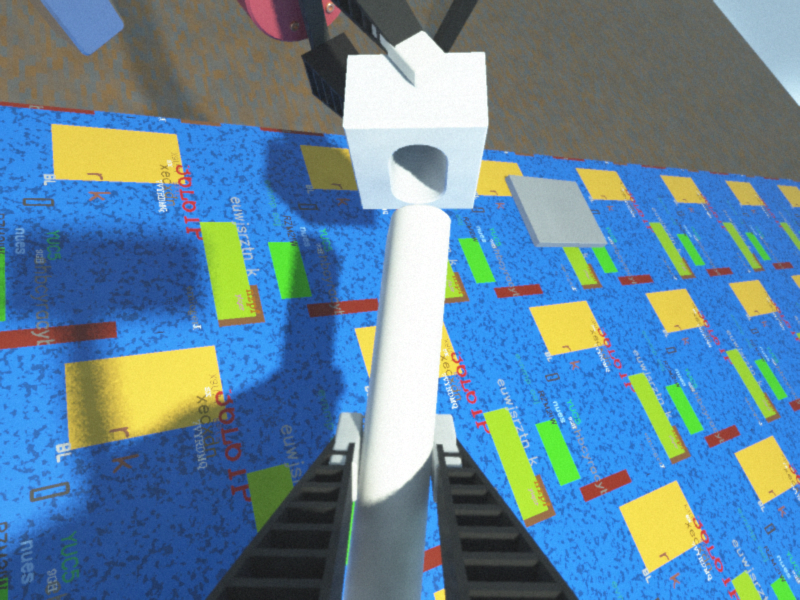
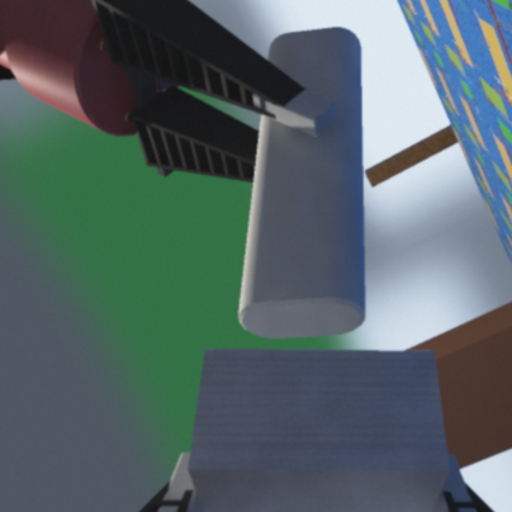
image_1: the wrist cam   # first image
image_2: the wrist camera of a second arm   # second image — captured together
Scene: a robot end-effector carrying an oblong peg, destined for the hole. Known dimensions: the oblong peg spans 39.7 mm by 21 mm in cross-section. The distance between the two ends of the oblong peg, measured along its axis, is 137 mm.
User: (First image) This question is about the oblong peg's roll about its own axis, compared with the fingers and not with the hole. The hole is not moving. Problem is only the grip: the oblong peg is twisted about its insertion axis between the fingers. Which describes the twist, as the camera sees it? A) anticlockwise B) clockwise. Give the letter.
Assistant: B
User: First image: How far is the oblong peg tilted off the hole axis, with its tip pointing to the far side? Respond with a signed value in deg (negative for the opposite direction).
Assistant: -1
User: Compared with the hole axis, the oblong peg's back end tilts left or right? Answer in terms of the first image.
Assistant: left
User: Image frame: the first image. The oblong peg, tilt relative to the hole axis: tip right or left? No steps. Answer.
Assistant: right
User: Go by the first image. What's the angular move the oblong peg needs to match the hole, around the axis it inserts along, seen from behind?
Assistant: 10 degrees counterclockwise
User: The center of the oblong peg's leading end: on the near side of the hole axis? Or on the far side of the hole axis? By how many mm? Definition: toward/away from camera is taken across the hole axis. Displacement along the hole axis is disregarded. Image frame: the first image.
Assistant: 7.8 mm to the near side
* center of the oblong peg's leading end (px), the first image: (417, 228)
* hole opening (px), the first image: (418, 176)
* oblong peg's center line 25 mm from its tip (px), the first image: (410, 291)
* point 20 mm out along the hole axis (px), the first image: (418, 220)
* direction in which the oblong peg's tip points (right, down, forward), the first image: [0.10, -0.95, 0.31]
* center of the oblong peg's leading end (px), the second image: (301, 321)
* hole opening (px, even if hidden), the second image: (327, 400)
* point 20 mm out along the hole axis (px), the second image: (326, 342)
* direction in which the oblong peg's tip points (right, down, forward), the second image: [-0.02, 0.84, -0.54]
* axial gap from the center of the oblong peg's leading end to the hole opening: 27.5 mm
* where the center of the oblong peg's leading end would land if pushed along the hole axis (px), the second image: (299, 399)
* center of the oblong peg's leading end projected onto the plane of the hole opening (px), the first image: (417, 165)
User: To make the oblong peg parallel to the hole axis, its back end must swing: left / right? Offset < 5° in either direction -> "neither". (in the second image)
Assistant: neither
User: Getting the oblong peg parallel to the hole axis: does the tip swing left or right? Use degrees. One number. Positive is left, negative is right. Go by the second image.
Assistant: -1
